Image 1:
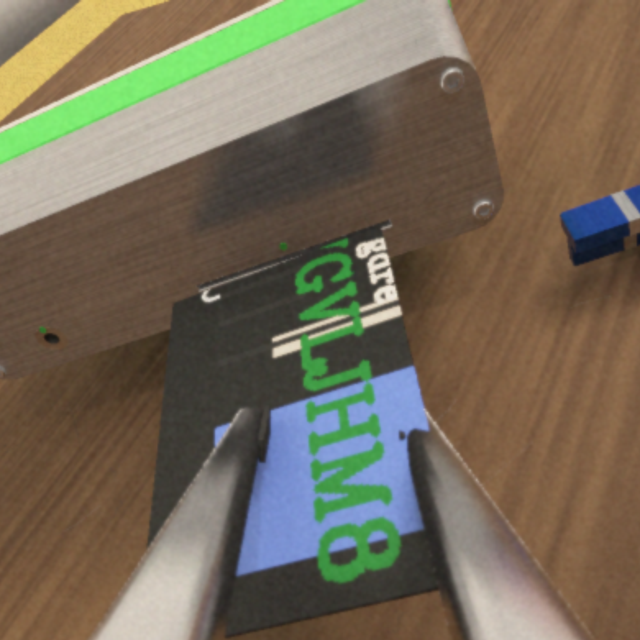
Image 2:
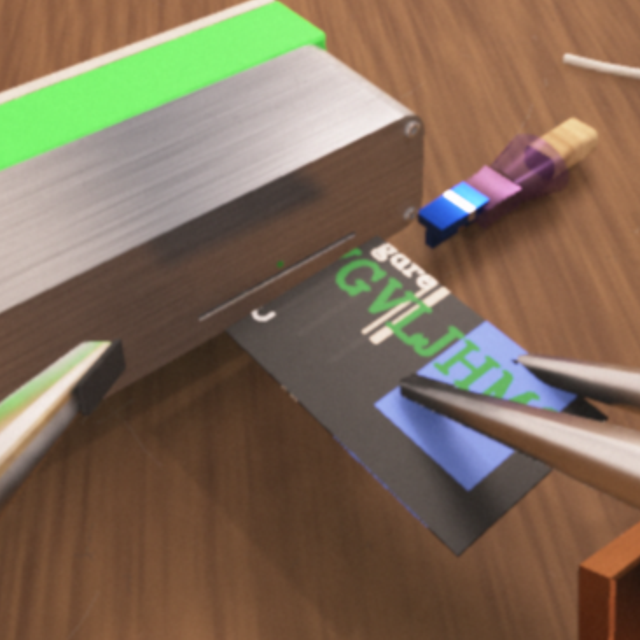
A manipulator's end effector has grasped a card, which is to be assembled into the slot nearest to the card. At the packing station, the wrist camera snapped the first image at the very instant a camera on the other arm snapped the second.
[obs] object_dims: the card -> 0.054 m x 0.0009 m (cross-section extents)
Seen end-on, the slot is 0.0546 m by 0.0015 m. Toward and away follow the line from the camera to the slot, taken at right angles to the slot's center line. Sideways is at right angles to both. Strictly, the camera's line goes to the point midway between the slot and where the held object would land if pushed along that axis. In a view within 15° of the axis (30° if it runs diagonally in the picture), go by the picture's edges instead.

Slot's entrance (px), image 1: (289, 257)
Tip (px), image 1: (273, 267)
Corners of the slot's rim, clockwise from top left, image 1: (199, 285), (385, 221), (387, 226), (202, 289)
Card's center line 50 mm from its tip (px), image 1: (281, 434)
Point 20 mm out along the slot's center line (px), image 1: (287, 307)
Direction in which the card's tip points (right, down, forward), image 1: [-0.07, -0.76, 0.65]
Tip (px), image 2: (304, 280)
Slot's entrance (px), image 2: (281, 273)
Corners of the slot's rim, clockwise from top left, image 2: (202, 314), (352, 232), (352, 236), (203, 318)
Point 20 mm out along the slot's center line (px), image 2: (321, 312)
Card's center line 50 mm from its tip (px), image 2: (430, 389)
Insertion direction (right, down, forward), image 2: [-0.65, -0.57, 0.50]
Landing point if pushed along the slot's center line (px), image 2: (277, 254)
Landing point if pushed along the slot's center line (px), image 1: (275, 233)

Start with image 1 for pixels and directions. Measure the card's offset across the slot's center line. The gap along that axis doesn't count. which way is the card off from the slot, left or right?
left

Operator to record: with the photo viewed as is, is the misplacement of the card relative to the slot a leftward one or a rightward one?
Leftward

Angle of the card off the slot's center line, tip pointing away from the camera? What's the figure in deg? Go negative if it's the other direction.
-1

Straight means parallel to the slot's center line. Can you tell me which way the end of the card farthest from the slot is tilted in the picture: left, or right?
Right

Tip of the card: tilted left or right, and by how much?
Left by 4°

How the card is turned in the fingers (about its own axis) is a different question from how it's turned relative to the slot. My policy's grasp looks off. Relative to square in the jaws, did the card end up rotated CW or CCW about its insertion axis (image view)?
CCW

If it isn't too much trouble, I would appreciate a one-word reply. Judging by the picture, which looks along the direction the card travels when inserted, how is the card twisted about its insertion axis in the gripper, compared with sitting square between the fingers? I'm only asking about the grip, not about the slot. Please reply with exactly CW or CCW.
CCW

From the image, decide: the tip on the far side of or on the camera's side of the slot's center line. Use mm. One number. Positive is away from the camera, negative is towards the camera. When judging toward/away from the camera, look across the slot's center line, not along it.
-6.9

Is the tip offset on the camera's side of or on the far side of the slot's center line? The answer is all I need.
Camera's side

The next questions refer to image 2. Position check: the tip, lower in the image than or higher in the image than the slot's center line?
Higher
